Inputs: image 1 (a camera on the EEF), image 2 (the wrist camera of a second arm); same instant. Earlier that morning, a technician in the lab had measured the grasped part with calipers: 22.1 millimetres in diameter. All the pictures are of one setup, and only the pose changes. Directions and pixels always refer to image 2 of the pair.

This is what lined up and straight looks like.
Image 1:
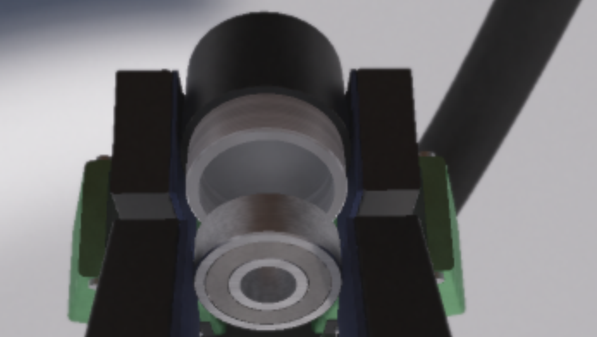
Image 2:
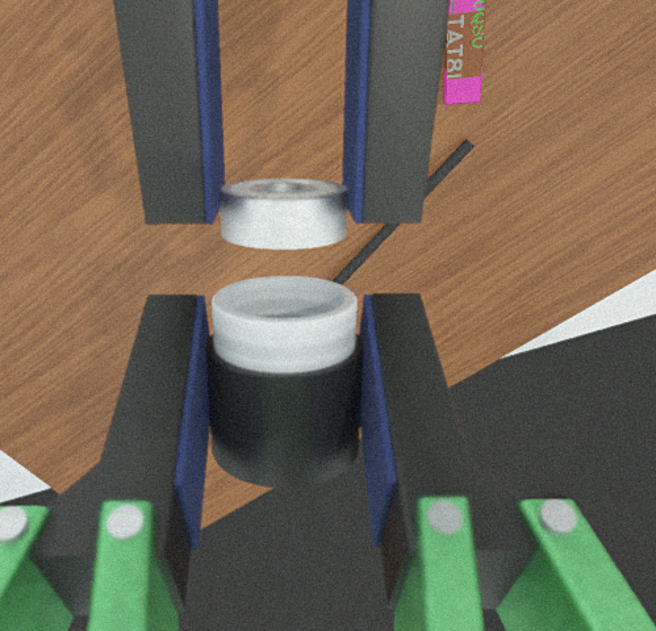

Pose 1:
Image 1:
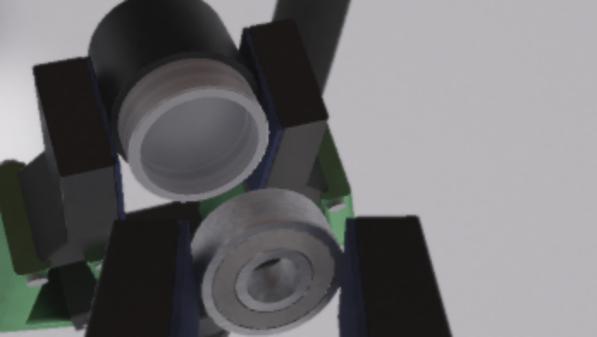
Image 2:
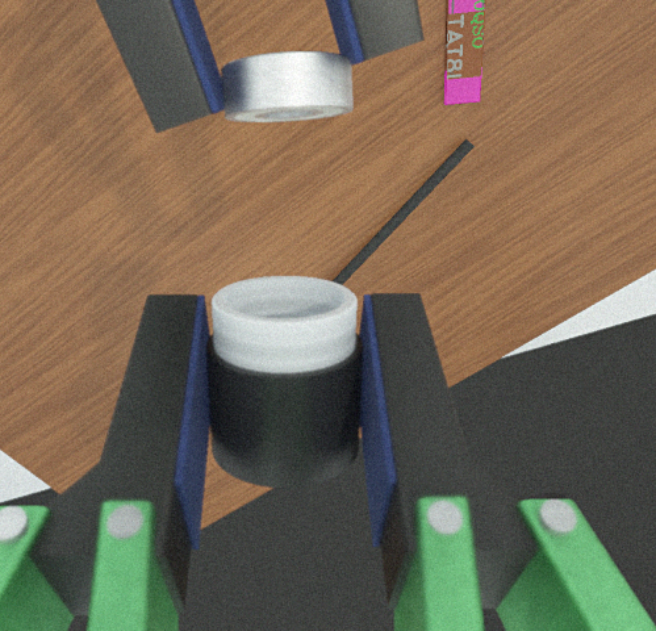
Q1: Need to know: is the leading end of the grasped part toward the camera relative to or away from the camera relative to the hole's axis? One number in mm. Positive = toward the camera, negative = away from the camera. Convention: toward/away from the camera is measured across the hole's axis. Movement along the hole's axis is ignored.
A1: -4.7

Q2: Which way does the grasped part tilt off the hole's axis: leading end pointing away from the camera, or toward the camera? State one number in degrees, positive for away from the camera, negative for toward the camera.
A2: -9

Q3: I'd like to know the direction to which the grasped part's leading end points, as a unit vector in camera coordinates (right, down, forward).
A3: [0.06, 0.98, 0.20]

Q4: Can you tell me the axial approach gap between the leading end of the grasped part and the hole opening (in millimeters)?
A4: 31.6

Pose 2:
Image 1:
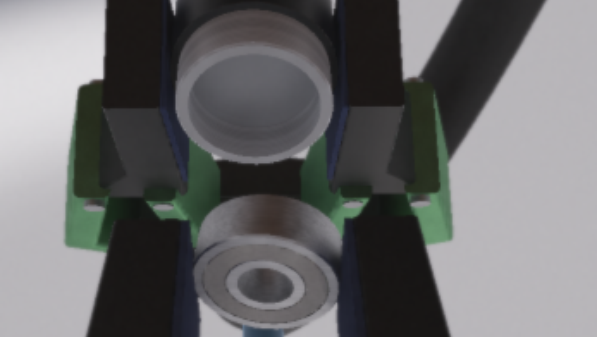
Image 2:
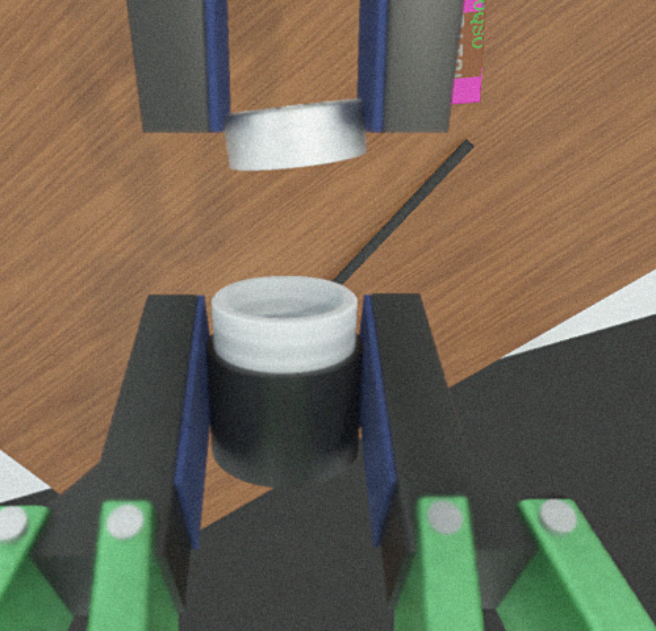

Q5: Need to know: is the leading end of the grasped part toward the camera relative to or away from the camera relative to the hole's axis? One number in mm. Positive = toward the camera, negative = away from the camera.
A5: +5.5

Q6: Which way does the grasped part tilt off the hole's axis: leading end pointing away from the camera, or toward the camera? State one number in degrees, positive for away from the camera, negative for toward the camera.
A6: -1

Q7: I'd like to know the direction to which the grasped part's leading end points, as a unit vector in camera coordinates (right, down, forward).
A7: [0.11, 0.94, 0.34]

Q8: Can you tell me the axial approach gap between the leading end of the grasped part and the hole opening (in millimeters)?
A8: 25.3

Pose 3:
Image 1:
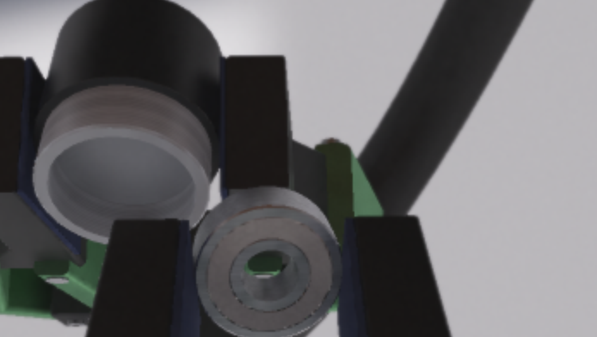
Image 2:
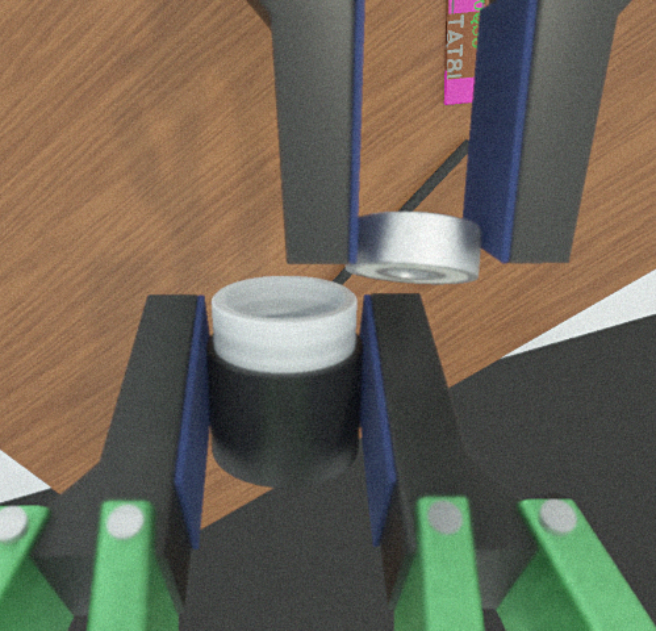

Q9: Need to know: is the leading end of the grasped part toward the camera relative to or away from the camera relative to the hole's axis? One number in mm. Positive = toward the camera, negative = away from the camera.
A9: +5.2

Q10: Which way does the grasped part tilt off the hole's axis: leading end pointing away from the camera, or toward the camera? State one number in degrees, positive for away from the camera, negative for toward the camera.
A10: -26

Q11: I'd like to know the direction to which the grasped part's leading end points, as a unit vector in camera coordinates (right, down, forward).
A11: [-0.09, 0.99, -0.08]

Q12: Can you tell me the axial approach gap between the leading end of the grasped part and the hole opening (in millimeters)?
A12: 6.5

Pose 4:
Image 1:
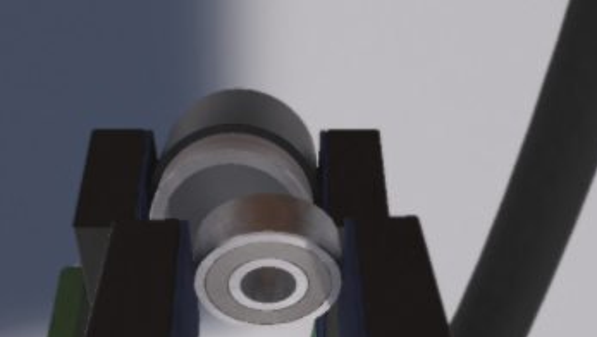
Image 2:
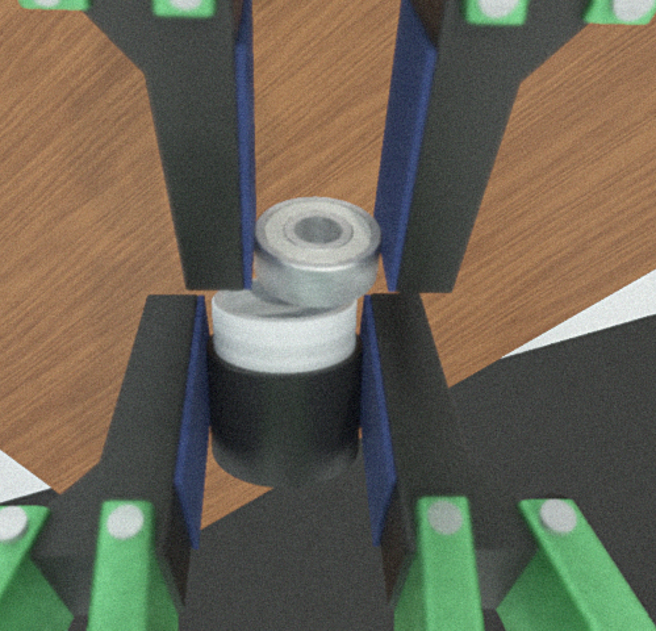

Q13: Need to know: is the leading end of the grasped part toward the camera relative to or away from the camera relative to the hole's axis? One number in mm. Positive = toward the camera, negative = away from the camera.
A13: 0.0

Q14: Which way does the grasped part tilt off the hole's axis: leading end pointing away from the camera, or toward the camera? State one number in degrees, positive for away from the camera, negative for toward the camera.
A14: +21

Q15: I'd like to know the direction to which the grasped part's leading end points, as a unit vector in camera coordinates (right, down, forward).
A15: [-0.03, 0.74, 0.67]

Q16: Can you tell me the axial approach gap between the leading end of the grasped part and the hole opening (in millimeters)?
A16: 5.7

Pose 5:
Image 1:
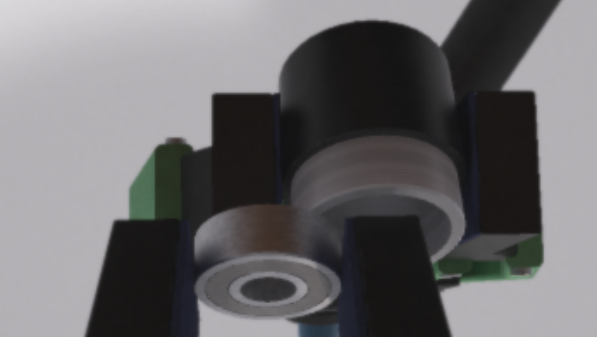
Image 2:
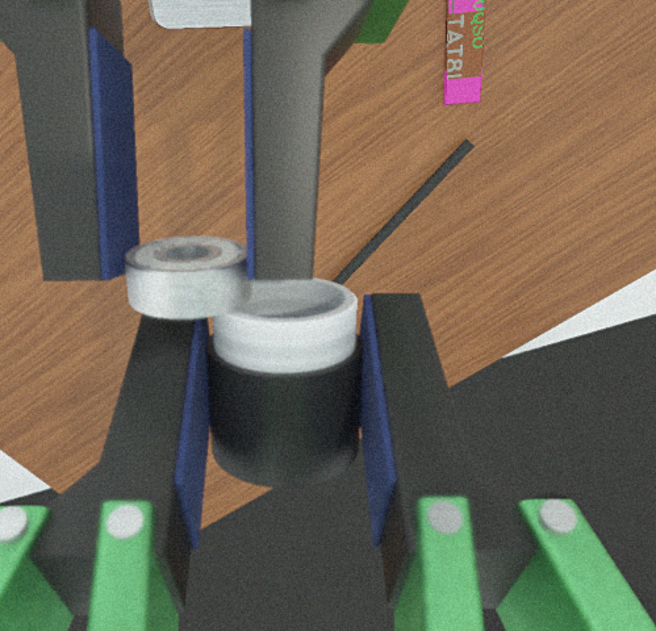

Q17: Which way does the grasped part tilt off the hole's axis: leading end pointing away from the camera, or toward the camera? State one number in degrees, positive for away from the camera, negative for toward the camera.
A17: +2

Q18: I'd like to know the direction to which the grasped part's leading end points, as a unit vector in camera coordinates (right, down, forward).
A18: [0.00, 0.92, 0.39]

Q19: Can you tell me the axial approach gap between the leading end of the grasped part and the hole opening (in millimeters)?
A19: 0.6
